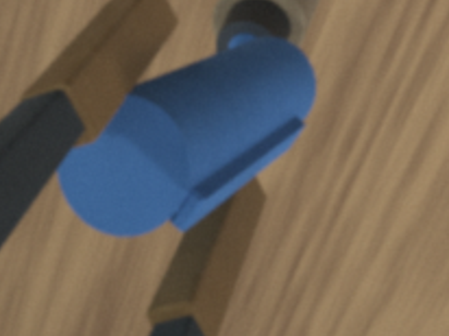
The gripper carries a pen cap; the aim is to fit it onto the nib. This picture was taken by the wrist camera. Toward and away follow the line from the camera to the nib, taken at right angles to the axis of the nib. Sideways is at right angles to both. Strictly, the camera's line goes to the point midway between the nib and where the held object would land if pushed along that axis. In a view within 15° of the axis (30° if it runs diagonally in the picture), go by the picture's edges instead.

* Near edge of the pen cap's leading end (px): (293, 43)
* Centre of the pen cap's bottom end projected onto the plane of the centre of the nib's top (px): (283, 53)
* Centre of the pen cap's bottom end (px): (269, 85)
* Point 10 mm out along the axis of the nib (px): (224, 91)
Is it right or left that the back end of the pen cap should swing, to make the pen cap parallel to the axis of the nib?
Right
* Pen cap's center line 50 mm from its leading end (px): (137, 157)
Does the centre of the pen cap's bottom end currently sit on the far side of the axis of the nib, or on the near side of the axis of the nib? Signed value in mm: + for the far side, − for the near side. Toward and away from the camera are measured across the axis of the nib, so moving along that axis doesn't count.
-7
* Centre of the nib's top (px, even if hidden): (237, 65)
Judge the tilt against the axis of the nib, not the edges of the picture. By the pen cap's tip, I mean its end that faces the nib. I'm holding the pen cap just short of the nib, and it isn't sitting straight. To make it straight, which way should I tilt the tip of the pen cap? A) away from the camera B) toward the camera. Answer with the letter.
B
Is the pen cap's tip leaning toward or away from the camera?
It's leaning away from the camera.
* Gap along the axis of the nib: 13 mm
